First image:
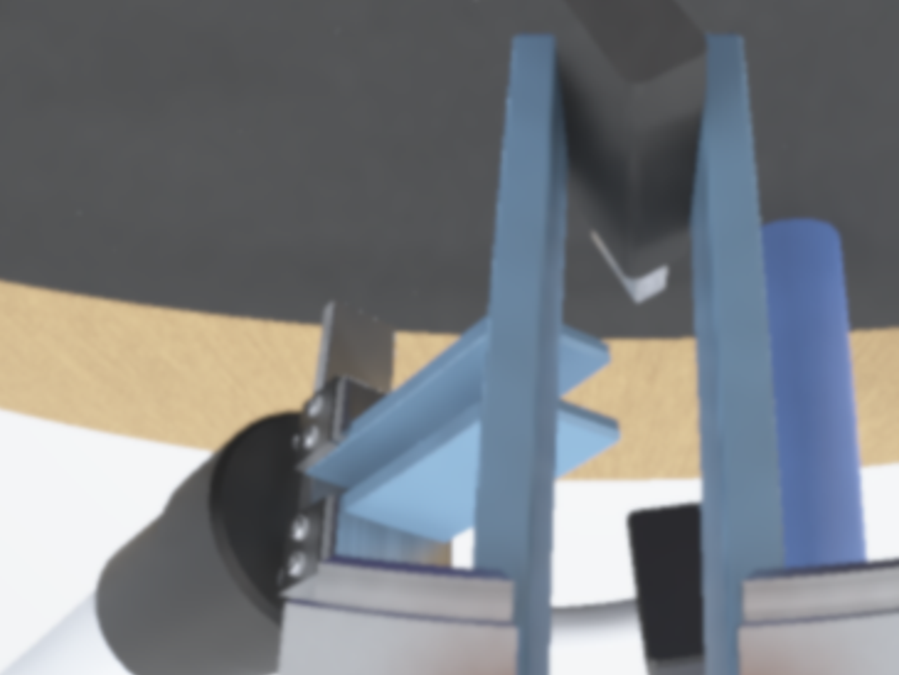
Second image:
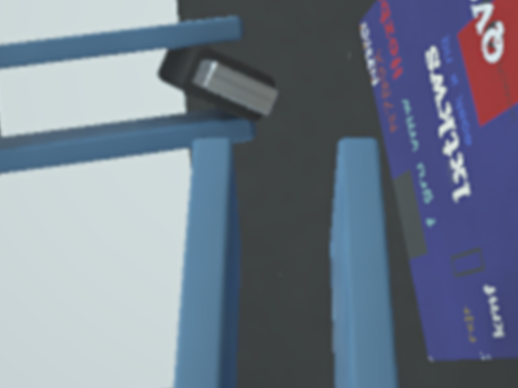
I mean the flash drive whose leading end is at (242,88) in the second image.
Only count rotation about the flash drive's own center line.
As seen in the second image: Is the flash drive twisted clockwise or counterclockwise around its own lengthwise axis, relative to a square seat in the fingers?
clockwise
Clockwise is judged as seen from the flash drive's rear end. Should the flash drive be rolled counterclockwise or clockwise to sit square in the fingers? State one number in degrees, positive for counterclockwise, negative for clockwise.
-30.9
